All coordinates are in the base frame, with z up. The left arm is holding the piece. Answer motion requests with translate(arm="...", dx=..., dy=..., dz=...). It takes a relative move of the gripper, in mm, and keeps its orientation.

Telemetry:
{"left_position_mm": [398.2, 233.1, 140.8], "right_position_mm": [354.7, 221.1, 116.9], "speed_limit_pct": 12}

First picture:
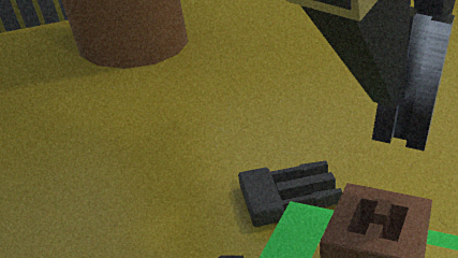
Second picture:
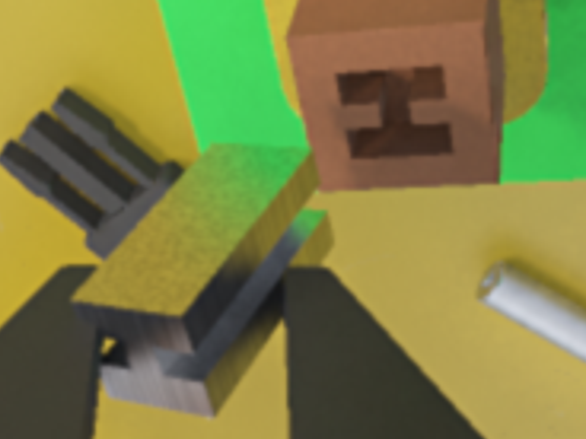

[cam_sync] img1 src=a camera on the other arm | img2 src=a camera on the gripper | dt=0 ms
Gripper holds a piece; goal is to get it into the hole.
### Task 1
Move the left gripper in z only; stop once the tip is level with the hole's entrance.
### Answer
translate(arm="left", dx=0.0, dy=0.0, dz=-18.8)
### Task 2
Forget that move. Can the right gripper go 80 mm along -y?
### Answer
translate(arm="right", dx=0.0, dy=-80.0, dz=0.0)
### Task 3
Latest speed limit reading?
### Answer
12%
